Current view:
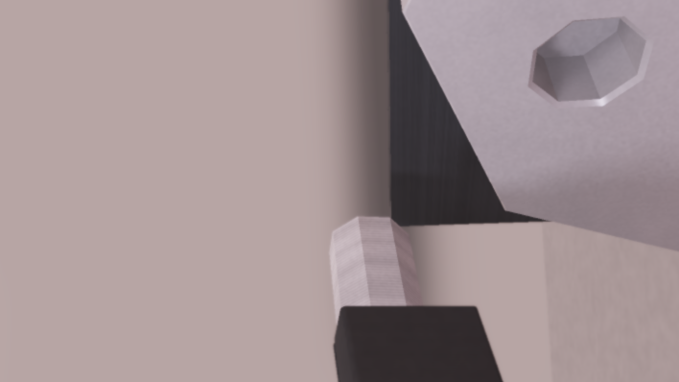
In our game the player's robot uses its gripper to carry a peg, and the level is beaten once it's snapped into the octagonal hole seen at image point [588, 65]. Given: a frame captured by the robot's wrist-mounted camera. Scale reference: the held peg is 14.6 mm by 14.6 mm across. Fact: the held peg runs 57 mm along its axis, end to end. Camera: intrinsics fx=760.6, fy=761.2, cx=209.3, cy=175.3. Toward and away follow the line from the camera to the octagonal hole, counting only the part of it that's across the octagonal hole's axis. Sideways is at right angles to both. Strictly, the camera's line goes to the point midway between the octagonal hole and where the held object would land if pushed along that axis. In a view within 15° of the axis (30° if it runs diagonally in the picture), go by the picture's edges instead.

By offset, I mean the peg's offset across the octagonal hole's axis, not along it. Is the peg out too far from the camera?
Yes

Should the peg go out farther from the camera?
No

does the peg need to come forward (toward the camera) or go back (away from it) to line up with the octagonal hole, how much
forward, 33.1 mm

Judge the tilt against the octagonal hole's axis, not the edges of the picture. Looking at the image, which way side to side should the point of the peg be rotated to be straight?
Right

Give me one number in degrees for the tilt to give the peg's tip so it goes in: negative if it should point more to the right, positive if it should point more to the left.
-5°

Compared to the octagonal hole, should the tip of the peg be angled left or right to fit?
Right.

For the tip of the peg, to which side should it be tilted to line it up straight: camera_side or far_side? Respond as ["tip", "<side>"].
["tip", "camera_side"]

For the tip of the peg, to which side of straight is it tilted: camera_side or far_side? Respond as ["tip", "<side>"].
["tip", "far_side"]

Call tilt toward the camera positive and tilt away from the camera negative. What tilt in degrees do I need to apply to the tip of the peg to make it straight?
+3°

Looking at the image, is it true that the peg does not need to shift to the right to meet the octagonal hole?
No
